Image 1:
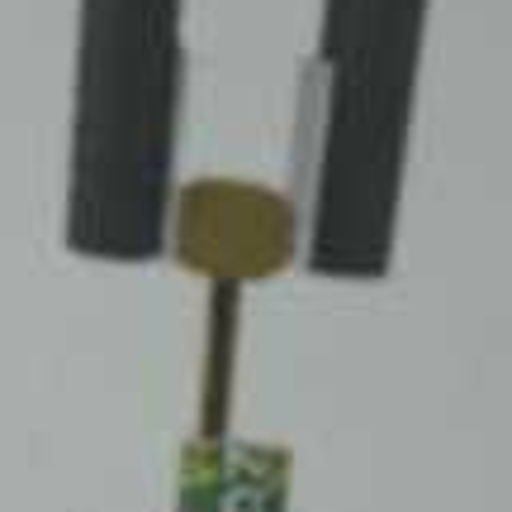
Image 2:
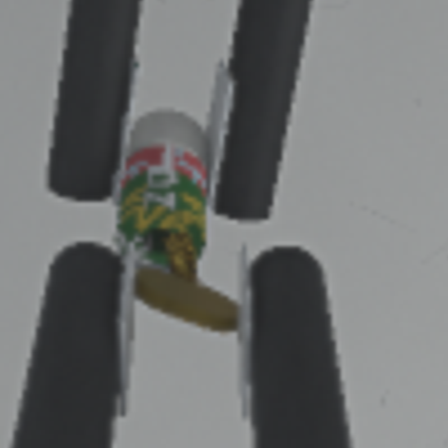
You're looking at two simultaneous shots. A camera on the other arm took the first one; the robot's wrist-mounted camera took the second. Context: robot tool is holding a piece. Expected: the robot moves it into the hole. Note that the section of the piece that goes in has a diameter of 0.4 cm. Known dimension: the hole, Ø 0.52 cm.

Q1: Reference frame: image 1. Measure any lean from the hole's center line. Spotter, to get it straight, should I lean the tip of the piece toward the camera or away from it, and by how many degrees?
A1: Toward the camera, 23.1°
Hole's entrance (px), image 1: x=236, y=443
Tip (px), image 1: x=213, y=434
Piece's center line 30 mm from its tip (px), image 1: x=233, y=188
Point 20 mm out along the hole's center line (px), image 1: x=249, y=275
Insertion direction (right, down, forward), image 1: [-0.08, 0.99, 0.14]
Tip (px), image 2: x=179, y=244
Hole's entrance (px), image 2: x=160, y=241
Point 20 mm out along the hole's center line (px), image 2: x=154, y=333
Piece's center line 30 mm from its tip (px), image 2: x=188, y=312
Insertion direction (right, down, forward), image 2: [0.01, -0.65, 0.76]
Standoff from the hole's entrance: 0.8 mm
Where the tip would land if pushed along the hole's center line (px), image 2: x=180, y=240
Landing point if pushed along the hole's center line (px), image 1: x=212, y=441
